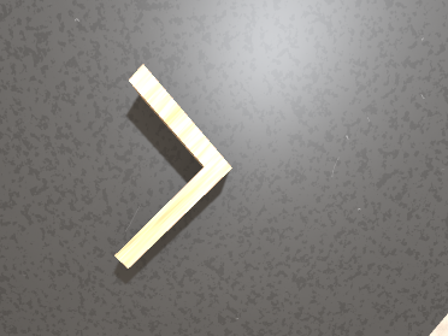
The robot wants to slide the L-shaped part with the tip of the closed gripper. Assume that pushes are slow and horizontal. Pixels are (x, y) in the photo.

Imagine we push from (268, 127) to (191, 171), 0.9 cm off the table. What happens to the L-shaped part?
It slides along with almost no turn.
